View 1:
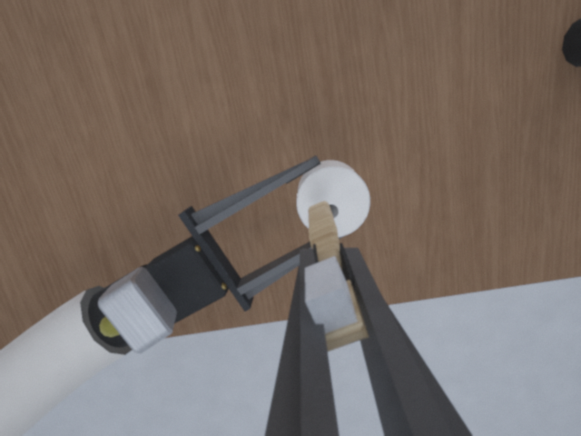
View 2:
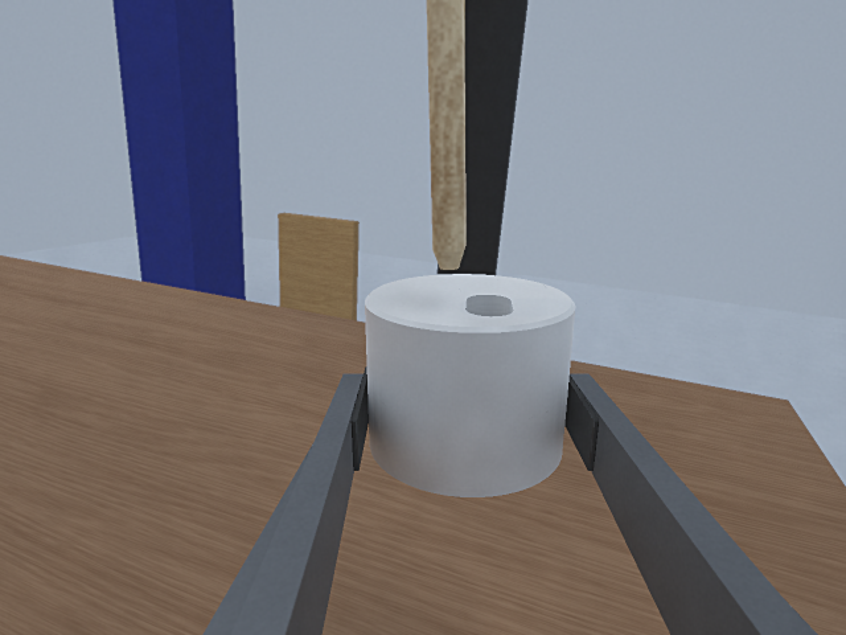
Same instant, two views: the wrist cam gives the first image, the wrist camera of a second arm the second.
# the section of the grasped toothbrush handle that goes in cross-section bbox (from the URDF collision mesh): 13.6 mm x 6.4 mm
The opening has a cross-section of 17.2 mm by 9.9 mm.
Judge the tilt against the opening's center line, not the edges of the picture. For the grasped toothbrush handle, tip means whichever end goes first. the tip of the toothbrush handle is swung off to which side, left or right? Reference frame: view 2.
right
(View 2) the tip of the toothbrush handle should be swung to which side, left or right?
left
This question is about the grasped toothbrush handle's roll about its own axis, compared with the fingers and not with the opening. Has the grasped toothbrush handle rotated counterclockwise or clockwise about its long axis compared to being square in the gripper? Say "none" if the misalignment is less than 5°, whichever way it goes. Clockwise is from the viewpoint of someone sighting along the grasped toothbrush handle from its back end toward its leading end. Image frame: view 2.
counterclockwise
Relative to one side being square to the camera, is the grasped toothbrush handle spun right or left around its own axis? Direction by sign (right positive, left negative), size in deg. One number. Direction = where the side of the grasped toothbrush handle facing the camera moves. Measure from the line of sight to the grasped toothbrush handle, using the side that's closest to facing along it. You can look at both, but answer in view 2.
-4
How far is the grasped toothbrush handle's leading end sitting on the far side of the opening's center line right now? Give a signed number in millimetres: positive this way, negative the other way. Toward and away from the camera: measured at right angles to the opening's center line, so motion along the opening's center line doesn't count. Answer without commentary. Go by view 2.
-2.0
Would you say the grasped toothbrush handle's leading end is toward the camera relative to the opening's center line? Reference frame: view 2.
yes
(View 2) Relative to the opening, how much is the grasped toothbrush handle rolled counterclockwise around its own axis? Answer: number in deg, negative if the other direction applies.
-1
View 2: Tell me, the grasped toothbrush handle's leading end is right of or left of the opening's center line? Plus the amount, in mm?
left, 8.4 mm
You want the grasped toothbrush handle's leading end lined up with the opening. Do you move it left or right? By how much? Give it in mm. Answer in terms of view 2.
right, 8.4 mm
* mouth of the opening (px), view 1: [326, 213]
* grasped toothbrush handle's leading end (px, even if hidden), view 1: [318, 206]
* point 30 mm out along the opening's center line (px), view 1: [328, 227]
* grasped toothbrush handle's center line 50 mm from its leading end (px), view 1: [322, 227]
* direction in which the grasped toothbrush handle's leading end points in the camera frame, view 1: [0.04, -0.23, 0.97]
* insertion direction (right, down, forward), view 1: [0.04, -0.26, 0.96]
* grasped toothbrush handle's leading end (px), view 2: [450, 266]
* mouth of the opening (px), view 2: [489, 304]
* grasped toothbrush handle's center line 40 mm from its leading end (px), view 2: [446, 54]
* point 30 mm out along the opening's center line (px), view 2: [494, 159]
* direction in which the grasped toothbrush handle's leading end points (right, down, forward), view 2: [0.03, 0.96, 0.28]
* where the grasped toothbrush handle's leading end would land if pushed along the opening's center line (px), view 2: [449, 306]
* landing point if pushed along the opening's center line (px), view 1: [317, 203]
